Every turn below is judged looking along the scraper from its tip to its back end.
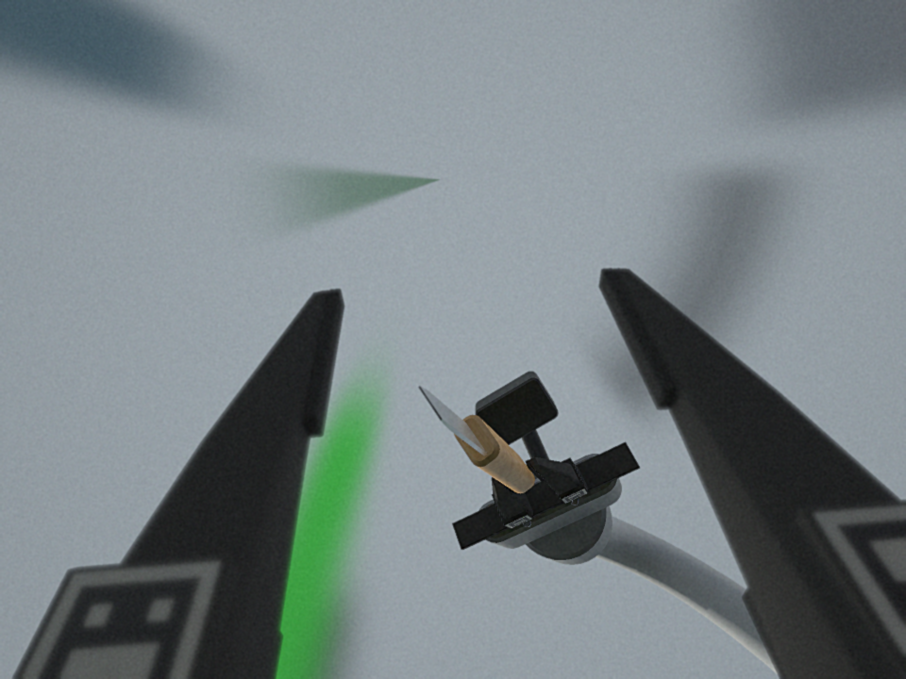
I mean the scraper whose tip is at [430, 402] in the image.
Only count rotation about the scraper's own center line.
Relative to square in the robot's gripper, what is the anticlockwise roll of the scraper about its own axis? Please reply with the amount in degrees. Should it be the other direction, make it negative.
12
